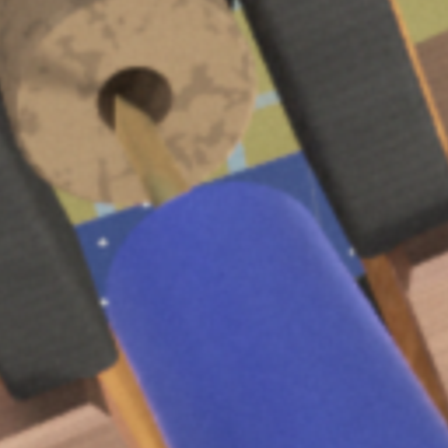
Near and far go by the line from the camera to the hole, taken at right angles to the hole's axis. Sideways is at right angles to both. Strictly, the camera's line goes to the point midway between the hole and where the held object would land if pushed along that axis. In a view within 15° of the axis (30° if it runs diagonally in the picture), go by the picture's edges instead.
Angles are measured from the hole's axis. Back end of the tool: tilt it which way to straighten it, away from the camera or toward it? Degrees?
Toward the camera, 5°
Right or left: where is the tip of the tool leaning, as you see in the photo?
left
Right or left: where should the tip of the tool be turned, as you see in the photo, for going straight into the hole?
right
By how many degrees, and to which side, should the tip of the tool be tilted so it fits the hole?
4° to the right
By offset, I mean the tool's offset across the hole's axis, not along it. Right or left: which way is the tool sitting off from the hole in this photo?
left
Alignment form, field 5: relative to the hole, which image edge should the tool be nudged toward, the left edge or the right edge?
Right edge
